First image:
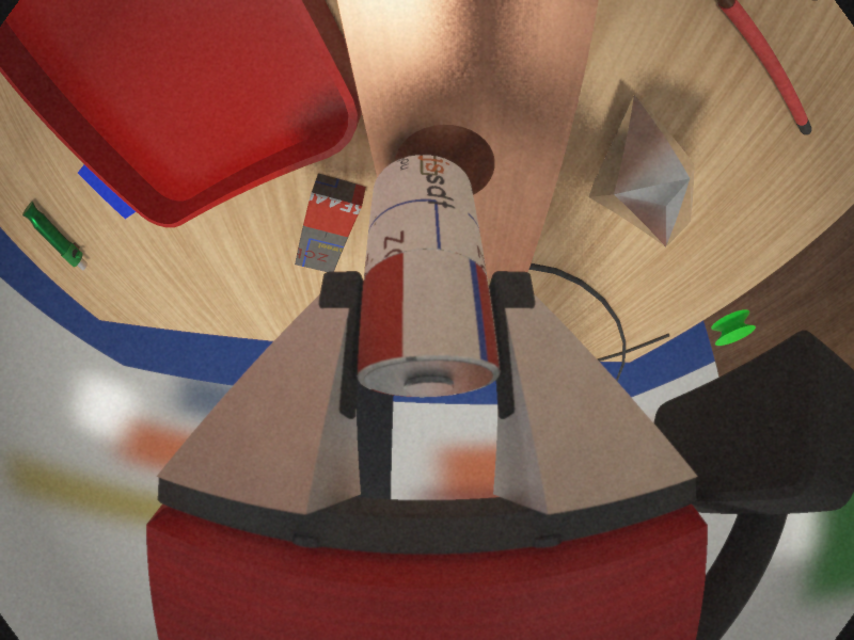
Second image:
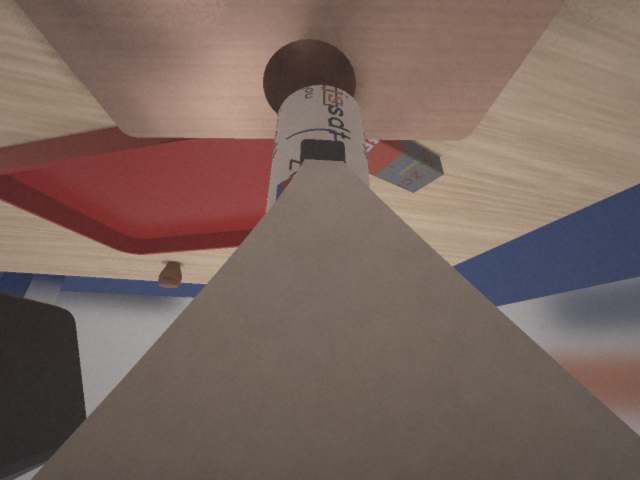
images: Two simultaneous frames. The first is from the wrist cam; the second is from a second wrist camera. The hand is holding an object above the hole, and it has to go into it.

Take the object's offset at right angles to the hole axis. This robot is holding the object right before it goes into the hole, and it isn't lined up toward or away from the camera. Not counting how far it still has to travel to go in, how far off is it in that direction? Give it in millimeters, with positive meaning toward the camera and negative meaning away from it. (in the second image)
-6.3 mm

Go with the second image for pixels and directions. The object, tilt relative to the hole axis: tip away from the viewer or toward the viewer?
away

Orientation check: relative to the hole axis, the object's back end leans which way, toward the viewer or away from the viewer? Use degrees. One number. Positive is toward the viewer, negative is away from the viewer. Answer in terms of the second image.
+2.1

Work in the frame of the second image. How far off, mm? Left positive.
-3.1 mm

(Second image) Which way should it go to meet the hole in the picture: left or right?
Left

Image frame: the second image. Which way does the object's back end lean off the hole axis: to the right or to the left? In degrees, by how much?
0.8° left

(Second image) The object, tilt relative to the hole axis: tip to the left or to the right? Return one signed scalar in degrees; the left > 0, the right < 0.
-0.8
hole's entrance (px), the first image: [445, 166]
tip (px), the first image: [422, 194]
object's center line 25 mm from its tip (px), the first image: [425, 269]
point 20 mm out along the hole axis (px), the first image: [447, 218]
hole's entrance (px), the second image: [309, 89]
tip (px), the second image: [319, 125]
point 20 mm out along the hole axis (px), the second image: [308, 140]
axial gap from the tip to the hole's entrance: 7.5 mm
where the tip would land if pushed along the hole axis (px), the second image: [319, 108]
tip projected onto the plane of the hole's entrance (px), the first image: [422, 176]

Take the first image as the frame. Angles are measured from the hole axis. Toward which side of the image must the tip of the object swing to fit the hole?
Right
